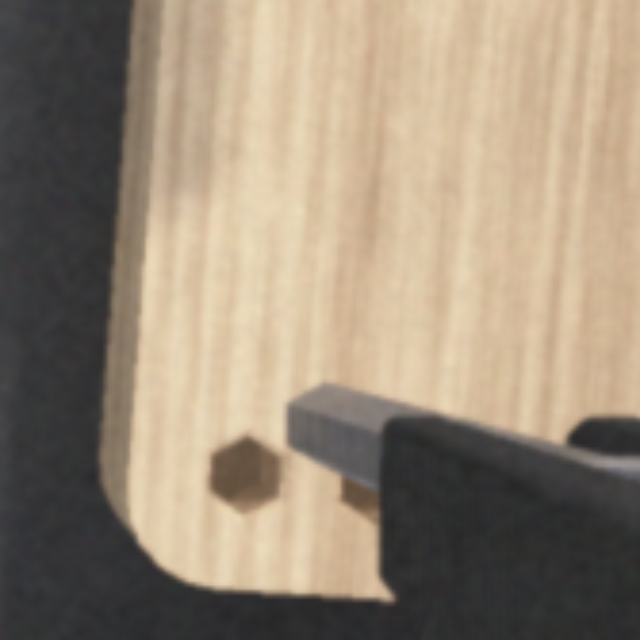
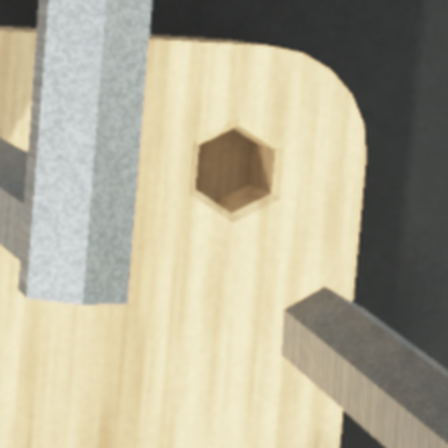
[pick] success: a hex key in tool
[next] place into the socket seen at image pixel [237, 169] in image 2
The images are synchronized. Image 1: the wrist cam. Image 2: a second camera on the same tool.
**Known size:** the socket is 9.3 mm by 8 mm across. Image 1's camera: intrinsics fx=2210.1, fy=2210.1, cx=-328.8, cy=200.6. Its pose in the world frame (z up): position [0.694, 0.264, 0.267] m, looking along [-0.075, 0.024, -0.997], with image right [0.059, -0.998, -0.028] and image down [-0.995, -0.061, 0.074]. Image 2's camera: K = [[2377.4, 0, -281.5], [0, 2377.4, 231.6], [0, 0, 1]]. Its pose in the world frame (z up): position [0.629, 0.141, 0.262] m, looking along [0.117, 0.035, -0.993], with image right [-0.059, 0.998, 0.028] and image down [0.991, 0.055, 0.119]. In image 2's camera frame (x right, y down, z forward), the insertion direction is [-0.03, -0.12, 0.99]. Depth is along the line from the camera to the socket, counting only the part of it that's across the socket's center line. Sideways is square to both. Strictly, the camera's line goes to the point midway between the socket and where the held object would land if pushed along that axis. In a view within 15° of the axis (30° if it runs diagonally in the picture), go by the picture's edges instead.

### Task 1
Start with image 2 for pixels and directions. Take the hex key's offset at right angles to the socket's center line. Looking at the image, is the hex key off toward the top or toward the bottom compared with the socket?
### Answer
It's off toward the bottom of the image.
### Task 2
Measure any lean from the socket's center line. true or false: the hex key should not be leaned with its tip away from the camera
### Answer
false
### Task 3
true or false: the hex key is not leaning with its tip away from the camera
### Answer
true
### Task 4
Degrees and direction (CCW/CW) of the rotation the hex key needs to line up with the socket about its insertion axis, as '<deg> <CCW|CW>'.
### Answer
3 CW
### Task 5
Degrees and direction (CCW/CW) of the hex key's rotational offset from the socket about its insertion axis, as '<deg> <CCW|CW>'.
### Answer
3 CCW
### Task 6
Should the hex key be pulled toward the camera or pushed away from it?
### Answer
pulled
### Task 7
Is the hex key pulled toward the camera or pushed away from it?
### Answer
pushed
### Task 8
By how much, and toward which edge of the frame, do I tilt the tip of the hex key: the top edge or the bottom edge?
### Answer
4° toward the bottom edge
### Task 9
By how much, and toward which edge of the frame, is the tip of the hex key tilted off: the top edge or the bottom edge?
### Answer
4° toward the top edge
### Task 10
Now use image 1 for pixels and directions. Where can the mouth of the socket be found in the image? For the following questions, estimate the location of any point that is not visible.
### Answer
[246, 477]
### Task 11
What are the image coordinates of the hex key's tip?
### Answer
[323, 424]
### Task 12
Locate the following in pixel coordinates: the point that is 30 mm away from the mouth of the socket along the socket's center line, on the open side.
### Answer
[317, 537]
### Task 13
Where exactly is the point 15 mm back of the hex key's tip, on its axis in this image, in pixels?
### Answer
[361, 437]
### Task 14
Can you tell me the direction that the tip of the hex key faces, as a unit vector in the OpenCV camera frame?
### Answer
[0.06, 0.02, 1.00]
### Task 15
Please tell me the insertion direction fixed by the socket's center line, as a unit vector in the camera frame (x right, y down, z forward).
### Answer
[0.03, -0.07, 1.00]
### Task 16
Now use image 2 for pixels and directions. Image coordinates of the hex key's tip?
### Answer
[320, 330]
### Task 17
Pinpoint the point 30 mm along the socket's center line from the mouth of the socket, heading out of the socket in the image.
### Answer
[317, 200]
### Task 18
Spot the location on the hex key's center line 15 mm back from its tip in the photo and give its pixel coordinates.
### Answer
[375, 374]
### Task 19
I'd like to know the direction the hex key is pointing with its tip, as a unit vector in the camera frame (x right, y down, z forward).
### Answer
[-0.06, -0.21, 0.98]
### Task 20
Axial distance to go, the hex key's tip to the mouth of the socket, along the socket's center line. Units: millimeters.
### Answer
31.7 mm
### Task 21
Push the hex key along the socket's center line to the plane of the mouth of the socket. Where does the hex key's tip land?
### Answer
[235, 281]
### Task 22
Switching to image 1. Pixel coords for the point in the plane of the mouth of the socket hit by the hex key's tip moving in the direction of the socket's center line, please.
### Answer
[248, 375]
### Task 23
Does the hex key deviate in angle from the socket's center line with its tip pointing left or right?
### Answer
Right
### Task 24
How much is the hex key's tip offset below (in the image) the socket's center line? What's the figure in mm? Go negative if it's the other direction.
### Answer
-11.6
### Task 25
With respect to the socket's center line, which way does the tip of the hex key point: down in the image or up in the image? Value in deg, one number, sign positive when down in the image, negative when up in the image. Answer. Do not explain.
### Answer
5
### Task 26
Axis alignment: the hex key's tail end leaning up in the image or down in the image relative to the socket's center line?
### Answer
Up
